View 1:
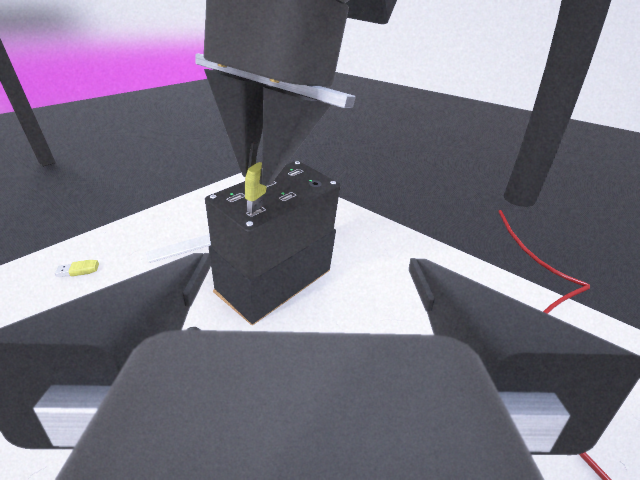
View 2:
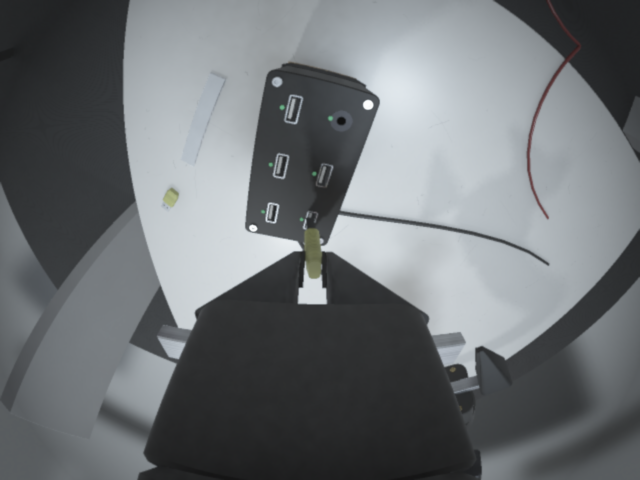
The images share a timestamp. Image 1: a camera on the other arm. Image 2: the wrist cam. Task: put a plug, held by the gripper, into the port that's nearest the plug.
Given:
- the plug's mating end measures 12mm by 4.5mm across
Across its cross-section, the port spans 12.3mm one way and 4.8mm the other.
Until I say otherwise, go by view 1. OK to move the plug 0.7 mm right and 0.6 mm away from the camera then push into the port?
No. Tilt the plug's tail end 3.3° left and 4.8° away from the camera, pivoting on its tip. Twist it 12.7° clockwise, as seen from its tail end. Then make that move, and guide it straight in.
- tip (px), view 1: [254, 208]
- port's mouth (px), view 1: [256, 211]
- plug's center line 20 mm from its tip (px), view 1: [256, 184]
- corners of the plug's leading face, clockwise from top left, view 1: [246, 211], [257, 203], [262, 205], [252, 214]
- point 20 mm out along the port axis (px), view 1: [255, 186]
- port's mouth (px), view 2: [310, 220]
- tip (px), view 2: [309, 225]
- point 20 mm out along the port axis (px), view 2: [309, 244]
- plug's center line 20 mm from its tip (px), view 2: [312, 250]
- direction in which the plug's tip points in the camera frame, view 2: [-0.10, -0.68, 0.72]
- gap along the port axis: 2.9 mm
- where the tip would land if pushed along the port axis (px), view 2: [310, 222]
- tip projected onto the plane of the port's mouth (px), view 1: [255, 212]

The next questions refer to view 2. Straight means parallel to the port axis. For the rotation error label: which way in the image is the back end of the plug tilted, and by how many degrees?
Right, 5.6°

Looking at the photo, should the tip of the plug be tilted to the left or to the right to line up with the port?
To the right.

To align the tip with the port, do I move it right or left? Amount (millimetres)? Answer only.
0.2 mm right
